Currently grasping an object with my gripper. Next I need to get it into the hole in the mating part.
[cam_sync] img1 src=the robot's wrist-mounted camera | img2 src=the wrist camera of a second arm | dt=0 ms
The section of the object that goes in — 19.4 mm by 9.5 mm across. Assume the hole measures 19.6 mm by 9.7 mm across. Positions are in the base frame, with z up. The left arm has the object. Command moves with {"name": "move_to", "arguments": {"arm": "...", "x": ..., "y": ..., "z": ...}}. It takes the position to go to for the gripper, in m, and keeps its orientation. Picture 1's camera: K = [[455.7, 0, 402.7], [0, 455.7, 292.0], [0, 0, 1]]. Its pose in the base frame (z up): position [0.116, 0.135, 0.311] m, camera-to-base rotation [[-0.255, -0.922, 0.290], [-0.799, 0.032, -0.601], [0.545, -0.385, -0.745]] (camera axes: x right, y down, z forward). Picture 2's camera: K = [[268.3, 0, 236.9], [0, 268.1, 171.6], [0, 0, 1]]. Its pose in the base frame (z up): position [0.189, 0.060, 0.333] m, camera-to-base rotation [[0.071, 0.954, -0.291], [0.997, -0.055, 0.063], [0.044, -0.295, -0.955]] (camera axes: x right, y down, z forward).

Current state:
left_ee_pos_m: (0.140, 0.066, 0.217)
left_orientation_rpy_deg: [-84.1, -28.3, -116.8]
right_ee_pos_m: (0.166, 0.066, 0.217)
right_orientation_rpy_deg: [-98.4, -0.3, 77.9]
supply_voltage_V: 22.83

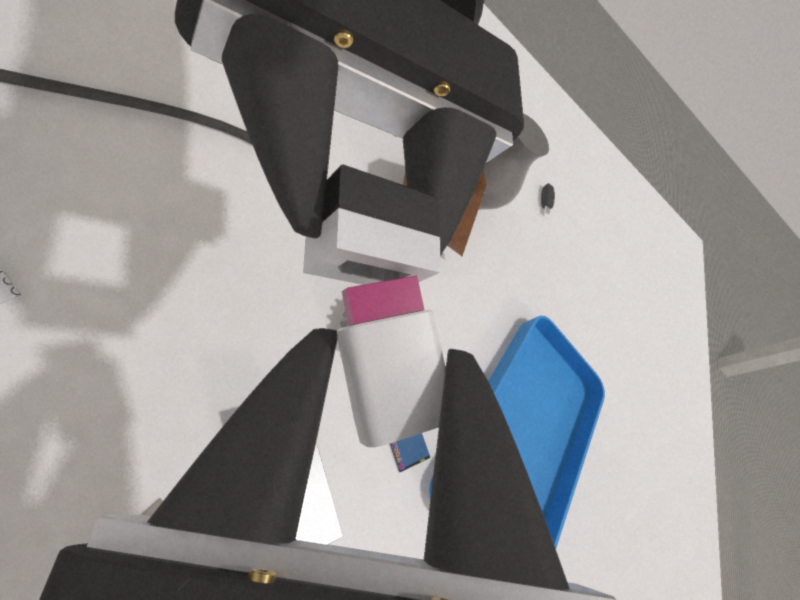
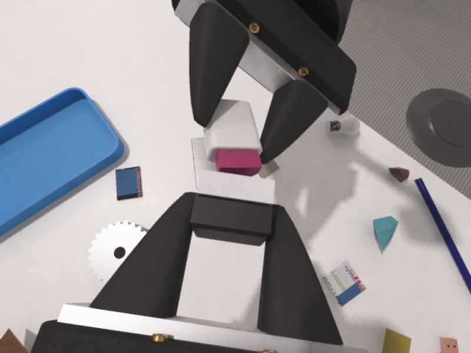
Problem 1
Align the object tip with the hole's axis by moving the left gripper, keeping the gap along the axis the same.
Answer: {"name": "move_to", "arguments": {"arm": "left", "x": 0.140, "y": 0.066, "z": 0.214}}
